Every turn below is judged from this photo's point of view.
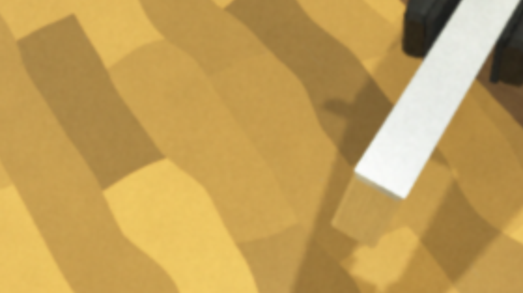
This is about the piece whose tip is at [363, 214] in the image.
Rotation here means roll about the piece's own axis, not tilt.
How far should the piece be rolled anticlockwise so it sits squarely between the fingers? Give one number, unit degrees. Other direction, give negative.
16
